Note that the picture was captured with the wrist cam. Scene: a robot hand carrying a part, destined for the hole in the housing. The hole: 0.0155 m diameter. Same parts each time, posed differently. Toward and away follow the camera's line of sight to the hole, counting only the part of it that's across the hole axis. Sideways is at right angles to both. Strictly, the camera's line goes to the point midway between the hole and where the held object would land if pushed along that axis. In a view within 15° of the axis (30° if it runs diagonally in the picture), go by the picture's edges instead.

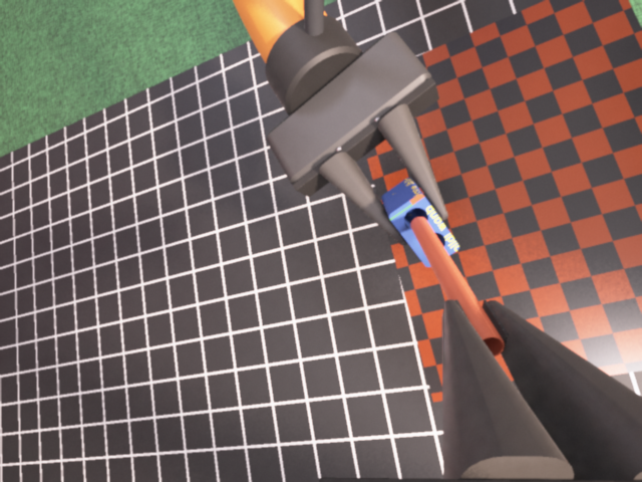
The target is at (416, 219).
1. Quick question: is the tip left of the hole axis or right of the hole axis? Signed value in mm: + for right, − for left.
0.0
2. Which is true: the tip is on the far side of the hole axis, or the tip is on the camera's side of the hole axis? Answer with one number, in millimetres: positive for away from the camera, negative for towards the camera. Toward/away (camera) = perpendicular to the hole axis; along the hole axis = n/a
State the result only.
0.0
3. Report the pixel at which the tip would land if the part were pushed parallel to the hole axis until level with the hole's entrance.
(416, 219)
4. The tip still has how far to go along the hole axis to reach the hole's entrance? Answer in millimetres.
8.6 mm

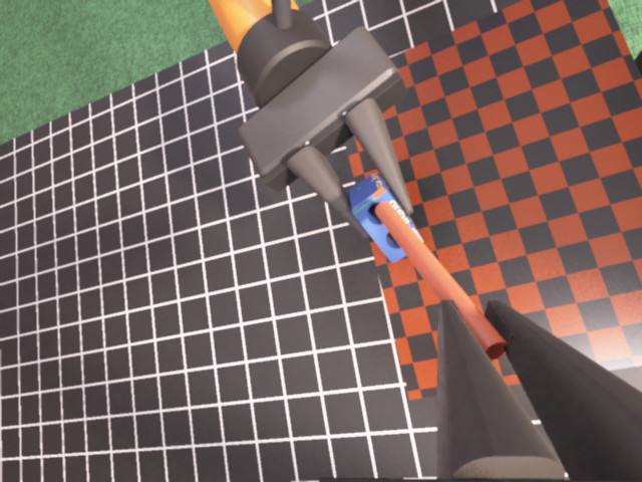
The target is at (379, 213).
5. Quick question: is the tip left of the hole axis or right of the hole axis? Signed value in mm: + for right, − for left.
3.4
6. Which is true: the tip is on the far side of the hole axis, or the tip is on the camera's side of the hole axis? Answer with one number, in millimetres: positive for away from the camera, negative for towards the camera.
-7.0
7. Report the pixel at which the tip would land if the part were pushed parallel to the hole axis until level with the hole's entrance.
(380, 202)
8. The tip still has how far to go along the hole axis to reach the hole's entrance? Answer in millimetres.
12.4 mm

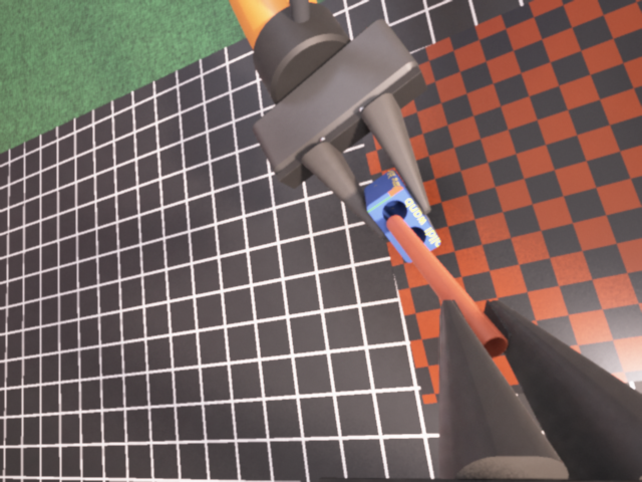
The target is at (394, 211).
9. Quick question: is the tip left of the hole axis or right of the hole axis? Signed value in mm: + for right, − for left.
-2.2
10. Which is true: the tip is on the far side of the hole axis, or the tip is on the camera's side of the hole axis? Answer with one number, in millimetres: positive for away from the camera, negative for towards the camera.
5.6
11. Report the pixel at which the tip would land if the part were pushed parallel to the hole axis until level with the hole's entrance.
(394, 220)
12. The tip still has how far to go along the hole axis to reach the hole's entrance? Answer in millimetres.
3.9 mm

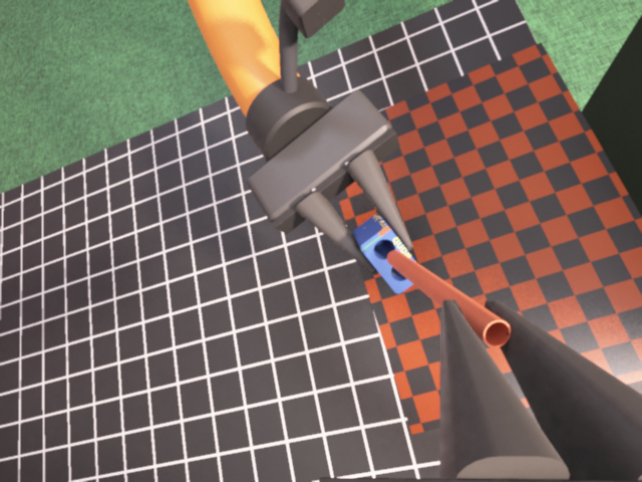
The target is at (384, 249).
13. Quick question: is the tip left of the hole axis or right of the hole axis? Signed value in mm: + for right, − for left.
-0.4
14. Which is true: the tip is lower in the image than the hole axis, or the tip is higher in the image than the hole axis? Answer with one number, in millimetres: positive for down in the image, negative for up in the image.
-5.1
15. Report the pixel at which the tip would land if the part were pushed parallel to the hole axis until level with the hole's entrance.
(384, 242)
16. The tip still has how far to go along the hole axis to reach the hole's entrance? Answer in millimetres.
29.4 mm

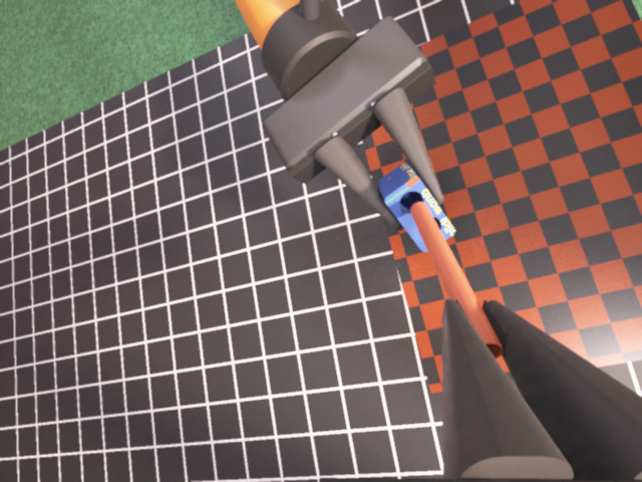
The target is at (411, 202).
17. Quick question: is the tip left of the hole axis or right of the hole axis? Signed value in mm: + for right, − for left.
1.5
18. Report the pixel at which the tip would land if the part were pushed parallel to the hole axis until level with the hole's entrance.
(414, 202)
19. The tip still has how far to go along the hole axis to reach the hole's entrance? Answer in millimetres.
12.3 mm

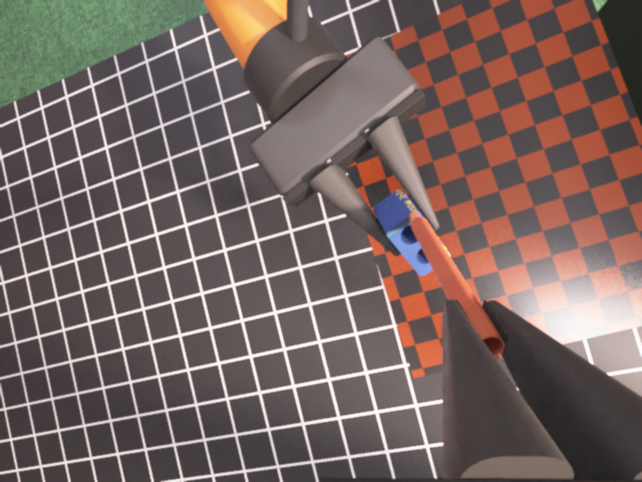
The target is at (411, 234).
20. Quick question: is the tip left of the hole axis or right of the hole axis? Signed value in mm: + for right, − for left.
7.3
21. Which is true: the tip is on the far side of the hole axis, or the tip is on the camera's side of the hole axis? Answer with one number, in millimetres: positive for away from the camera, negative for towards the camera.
-11.1
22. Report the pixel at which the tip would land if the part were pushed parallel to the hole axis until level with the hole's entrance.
(413, 216)
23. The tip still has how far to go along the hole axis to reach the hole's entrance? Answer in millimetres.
10.1 mm

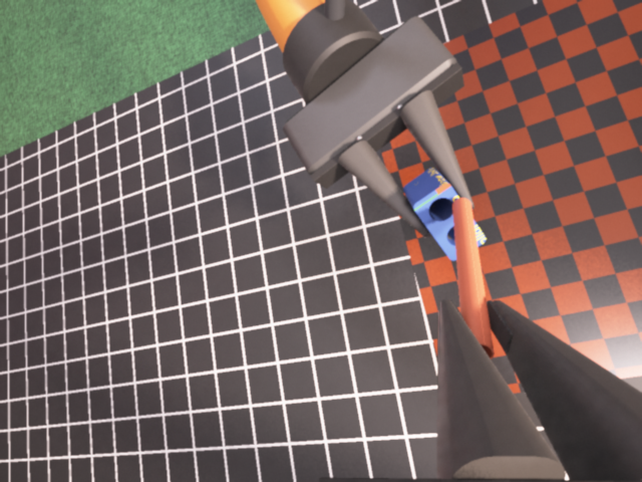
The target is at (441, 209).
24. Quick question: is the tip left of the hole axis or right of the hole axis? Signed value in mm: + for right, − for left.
10.1
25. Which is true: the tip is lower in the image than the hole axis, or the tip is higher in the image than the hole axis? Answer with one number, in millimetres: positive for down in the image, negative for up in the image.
-4.4
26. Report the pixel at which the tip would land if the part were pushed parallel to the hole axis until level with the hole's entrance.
(459, 202)
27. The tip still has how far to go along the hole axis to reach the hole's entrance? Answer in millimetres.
4.8 mm

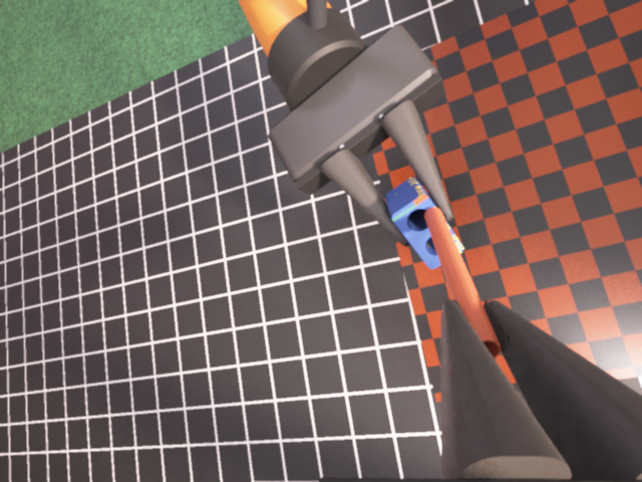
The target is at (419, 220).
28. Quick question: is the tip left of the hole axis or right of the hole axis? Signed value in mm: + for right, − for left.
8.6
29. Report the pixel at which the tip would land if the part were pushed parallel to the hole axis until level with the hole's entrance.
(432, 213)
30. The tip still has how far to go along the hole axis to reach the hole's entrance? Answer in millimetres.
1.9 mm
